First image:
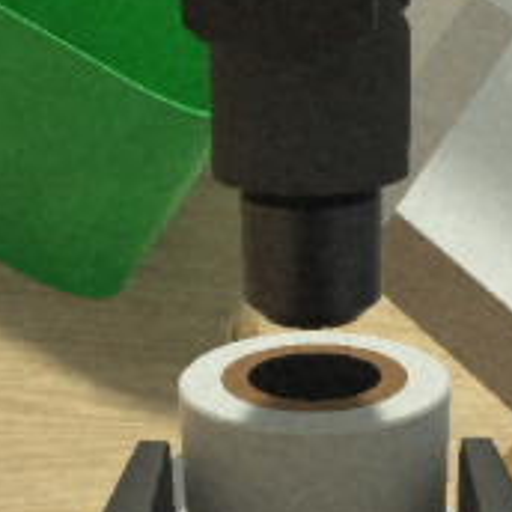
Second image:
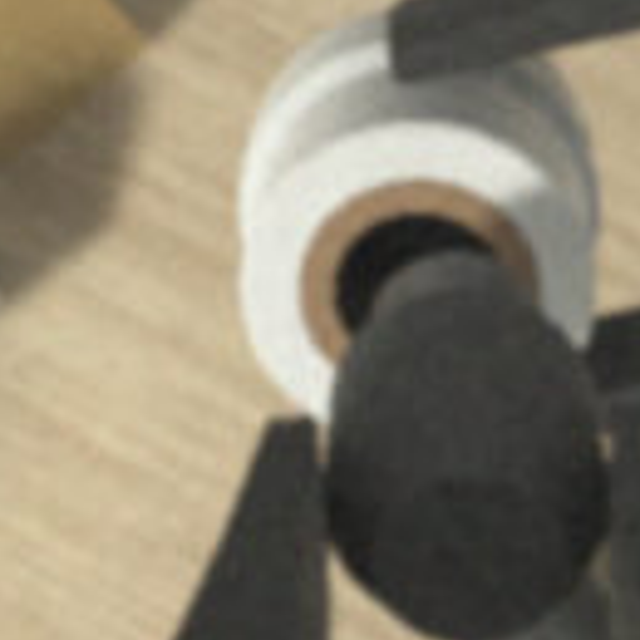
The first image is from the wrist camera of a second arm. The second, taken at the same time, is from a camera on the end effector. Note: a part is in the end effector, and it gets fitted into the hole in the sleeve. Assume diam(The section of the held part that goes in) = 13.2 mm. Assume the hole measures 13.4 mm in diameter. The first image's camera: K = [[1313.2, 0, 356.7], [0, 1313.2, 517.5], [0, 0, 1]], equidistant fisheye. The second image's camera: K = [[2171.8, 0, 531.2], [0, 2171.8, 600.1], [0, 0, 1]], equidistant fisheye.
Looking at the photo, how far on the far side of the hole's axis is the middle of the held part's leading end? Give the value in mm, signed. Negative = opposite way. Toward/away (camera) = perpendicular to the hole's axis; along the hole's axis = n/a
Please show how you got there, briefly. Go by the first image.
The first image: tip at (312, 313), hole at (314, 375)
The second image: tip at (457, 325), hole at (418, 292)
Let g be the gap along the axis, d the offset away from the first image's camera, and s the offset to the right in the first image
s ≈ -0.1 mm
In the first image it looks 6.0 mm out along the axis: 0.93 g + 0.36 d = 6.0
In the second image it looks 2.8 mm across the axis (right is positive): -0.97 d - 0.26 s = 2.8
Solving: g = 7.6 mm, d = -2.9 mm
So: -2.9
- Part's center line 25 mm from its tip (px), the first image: (309, 53)
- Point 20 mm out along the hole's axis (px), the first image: (312, 179)
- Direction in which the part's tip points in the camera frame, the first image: [0.00, 0.88, 0.48]
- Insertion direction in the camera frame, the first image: [0.00, 0.89, 0.46]
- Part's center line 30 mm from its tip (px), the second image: (468, 529)
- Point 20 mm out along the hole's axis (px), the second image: (416, 408)
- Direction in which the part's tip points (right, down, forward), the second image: [-0.05, -0.52, 0.85]
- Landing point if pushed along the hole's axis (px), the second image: (456, 285)
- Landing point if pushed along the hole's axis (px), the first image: (313, 386)

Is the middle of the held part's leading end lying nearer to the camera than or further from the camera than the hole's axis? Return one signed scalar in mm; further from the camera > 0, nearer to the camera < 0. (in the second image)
-0.6
